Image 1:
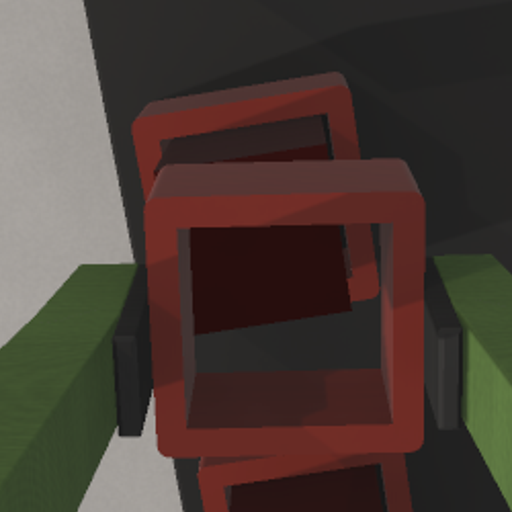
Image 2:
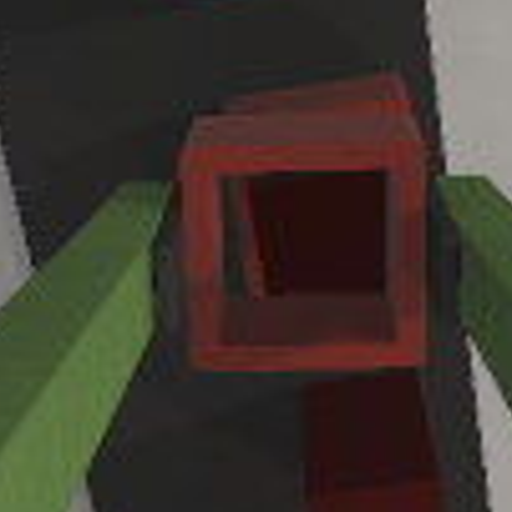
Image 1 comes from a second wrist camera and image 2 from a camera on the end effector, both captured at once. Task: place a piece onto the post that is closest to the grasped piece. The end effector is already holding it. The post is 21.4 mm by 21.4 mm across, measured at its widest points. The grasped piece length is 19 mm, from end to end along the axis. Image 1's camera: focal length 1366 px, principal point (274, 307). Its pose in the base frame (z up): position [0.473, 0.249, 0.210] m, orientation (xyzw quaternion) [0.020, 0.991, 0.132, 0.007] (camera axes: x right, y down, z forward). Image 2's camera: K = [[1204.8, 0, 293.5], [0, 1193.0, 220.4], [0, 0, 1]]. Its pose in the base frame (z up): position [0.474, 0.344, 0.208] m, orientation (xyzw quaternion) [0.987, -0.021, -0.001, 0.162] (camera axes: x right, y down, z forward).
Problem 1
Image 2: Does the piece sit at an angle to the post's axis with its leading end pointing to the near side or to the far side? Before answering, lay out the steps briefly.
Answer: If it were straight, the piece would be seen about 18° from end-on
It's seen about 17° from end-on
Its rear end leans 18 - 17 = 1° to the near side, so its leading end points to the far side
So: far side
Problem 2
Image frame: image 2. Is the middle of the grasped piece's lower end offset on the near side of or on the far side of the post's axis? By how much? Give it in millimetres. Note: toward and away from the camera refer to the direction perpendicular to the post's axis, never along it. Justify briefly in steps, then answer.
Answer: Image 2: leading end at (304, 217), post at (332, 244)
Image 1: leading end at (286, 281), post at (254, 242)
Let g be the gap along the axis, d the offset away from image 2's camera, and s the offset to the right in image 2
s ≈ -3.6 mm
In image 2 it looks -4.2 mm out along the axis: 0.34 g + 0.94 d + 0.03 s = -4.2
In image 1 it looks 4.5 mm out along the axis: 0.22 g - 0.96 d + 0.17 s = 4.5
Solving: g = 1.6 mm, d = -4.9 mm
So: near side, 4.9 mm
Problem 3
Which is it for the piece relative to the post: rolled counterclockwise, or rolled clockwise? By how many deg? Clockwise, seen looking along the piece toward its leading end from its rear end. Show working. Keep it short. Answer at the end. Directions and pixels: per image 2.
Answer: Across its leading end, its midline runs from (197, 219) to (412, 214)
Matched to the post, that would run from (199, 233) to (411, 200)
So it's rolled about 8° clockwise
So: clockwise, 8°
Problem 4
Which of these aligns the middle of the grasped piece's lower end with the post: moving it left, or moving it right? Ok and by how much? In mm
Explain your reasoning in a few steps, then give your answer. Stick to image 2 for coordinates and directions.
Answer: Leading end at (304, 217), post at (332, 244)
Gap along the axis ≈ 1.5 mm
Pushed straight on, it lands at (304, 213)
Its miss has a component of 25.2 px left
Scale that way ≈ 6.99 px/mm
Offset = 25.2 / 6.99 = 3.6 mm
So: right, 3.6 mm
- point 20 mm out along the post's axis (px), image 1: (250, 281)
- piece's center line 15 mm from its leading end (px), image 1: (286, 317)
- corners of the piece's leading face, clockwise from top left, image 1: (157, 164), (408, 157), (408, 393), (169, 399)
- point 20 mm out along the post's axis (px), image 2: (337, 296)
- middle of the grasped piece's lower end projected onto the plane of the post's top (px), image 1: (286, 278)
